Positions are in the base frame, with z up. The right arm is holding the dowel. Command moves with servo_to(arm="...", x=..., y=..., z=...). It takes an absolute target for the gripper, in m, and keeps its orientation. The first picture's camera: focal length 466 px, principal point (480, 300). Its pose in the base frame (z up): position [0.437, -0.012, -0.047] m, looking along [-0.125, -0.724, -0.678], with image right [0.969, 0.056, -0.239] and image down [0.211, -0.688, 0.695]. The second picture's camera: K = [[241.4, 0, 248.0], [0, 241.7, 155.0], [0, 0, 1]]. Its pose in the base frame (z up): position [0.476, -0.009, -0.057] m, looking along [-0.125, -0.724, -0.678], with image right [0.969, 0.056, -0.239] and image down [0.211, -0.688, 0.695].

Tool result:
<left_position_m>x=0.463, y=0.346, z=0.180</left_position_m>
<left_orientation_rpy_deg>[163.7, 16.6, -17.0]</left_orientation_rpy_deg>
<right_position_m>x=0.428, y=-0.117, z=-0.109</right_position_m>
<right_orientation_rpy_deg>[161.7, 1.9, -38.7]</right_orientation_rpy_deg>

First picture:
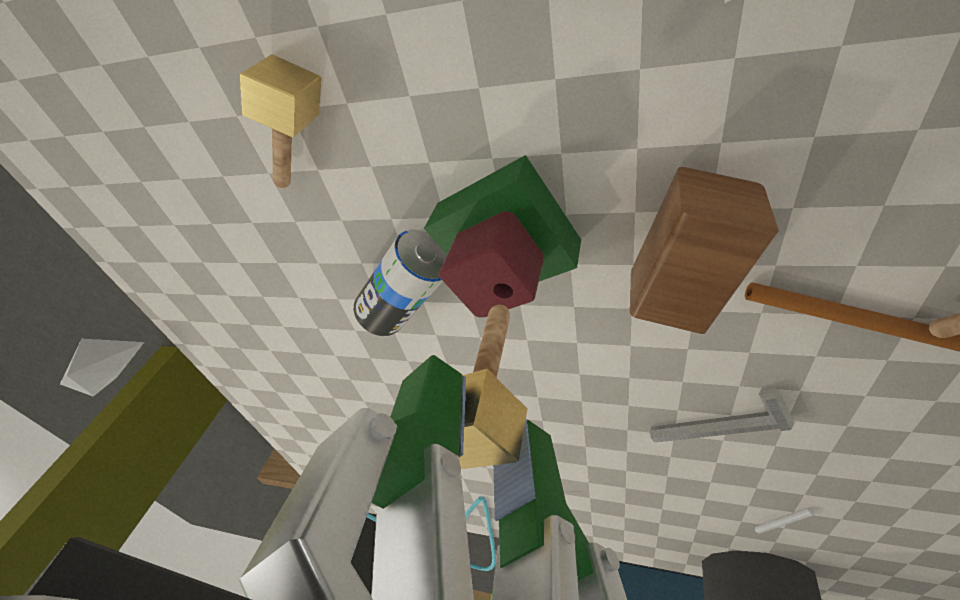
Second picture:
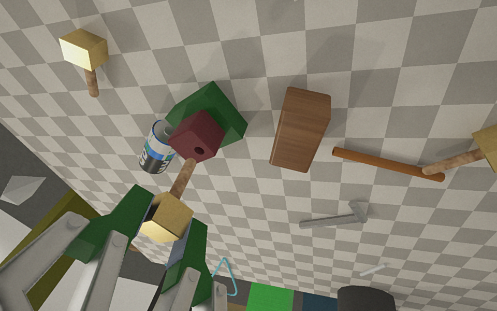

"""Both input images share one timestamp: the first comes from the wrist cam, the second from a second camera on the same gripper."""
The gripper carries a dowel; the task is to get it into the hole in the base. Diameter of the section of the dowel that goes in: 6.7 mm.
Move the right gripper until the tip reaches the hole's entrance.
servo_to(arm="right", x=0.426, y=-0.123, z=-0.122)
